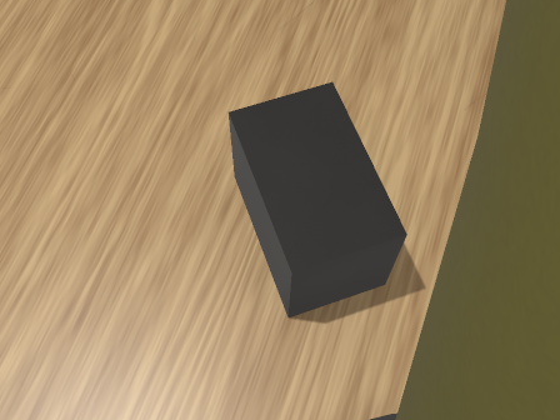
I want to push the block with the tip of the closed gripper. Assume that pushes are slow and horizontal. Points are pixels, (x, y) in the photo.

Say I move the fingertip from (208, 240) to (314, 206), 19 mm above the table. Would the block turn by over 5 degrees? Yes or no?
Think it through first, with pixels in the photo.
In the photo, it goes mostly right.
The center of mass is at (310, 202). Projected to the push's height, it's at (309, 207).
The push's line passes through the center of mass.
Pushing right, through the center of mass, slides it with almost no turn.
Answer: No
